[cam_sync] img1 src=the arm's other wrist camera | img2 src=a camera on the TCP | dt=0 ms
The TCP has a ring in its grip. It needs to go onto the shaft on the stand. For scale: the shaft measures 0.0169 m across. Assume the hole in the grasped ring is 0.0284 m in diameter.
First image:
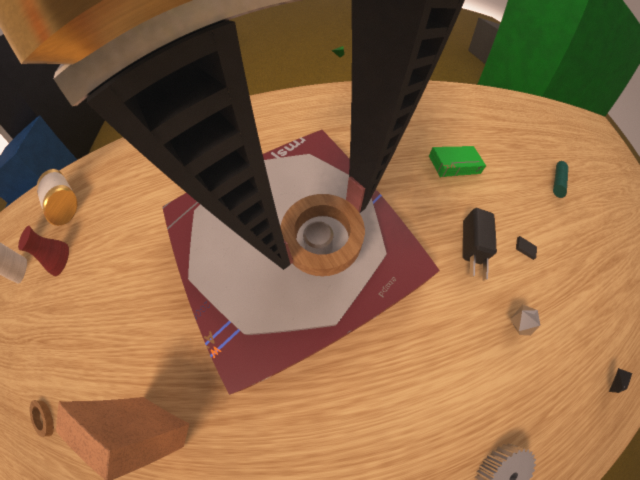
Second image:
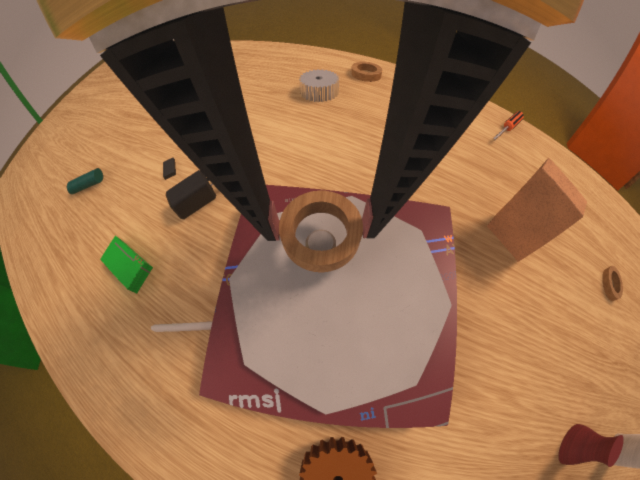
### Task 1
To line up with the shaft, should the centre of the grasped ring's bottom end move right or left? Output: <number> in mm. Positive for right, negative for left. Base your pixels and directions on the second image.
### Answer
-0.3
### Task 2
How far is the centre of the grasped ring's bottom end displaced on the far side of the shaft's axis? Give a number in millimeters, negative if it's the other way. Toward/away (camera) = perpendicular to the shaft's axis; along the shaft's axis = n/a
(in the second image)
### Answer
4.2
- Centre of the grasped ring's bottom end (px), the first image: (322, 238)
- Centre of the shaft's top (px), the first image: (318, 233)
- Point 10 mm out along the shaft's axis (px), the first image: (317, 224)
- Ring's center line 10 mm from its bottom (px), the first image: (322, 230)
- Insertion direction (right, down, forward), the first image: [0.03, 0.42, 0.90]
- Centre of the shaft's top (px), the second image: (320, 242)
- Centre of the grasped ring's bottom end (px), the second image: (321, 235)
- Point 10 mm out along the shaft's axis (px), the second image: (320, 233)
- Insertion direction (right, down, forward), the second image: [0.03, 0.41, 0.91]
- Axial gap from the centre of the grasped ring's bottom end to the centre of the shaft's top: 0.2 mm
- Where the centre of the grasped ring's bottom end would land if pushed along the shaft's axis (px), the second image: (321, 235)
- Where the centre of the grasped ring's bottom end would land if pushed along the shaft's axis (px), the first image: (322, 238)
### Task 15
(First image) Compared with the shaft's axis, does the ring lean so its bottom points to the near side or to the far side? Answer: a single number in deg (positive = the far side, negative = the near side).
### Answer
0
